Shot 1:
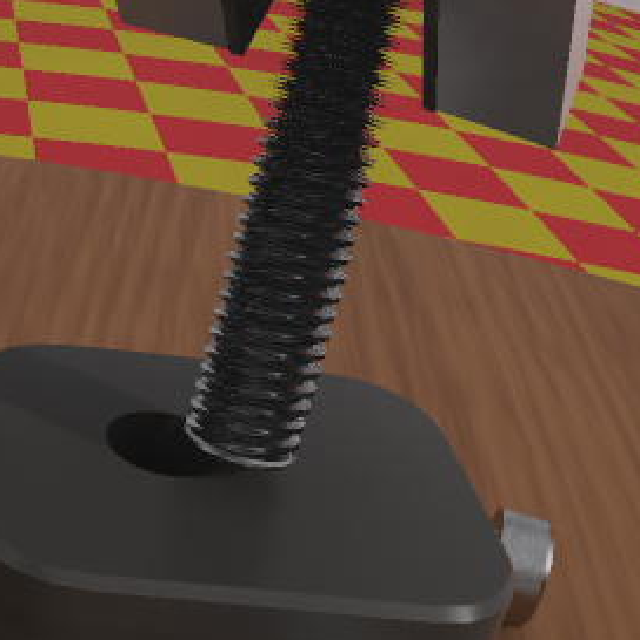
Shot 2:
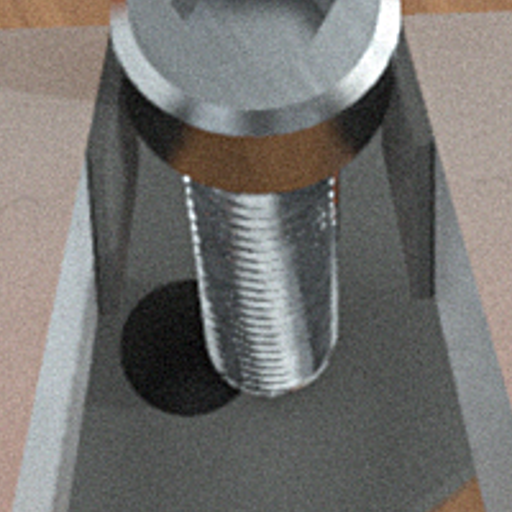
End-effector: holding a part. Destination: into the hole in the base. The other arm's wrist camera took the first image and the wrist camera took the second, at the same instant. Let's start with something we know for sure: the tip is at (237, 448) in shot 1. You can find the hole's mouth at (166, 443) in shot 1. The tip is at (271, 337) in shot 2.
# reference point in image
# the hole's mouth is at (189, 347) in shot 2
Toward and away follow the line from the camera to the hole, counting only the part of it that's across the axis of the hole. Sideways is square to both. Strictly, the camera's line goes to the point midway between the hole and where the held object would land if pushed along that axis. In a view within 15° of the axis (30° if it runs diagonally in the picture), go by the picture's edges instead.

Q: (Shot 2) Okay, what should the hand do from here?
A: Tilt the part's back end 12° toward the bottom of the picture, pivoting on its tip. Move the part 7.5 mm to the left and 0.6 mm toward the bottom of the picture. Then push it straight in.
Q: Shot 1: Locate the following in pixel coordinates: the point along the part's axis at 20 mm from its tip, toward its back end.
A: (289, 257)
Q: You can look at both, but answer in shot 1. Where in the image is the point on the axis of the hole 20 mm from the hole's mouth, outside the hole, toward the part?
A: (200, 265)
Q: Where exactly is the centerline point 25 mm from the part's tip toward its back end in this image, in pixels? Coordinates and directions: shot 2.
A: (265, 223)
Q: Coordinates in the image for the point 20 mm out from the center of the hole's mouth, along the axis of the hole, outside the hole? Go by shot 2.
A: (179, 308)
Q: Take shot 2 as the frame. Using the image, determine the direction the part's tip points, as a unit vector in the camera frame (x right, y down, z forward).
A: [-0.06, 0.47, 0.88]
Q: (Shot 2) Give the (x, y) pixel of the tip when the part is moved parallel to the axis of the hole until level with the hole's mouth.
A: (271, 342)
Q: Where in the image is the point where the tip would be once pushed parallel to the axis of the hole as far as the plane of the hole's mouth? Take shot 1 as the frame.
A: (232, 470)
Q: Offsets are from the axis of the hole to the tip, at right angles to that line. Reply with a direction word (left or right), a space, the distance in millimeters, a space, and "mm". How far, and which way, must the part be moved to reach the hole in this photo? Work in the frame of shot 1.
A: left 7.2 mm
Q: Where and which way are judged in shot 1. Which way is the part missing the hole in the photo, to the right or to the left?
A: It's missing it to the right.
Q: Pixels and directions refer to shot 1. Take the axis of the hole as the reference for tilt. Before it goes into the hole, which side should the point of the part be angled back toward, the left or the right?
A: It should be angled back toward the right.
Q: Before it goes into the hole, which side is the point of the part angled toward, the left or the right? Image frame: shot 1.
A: It's angled toward the left.
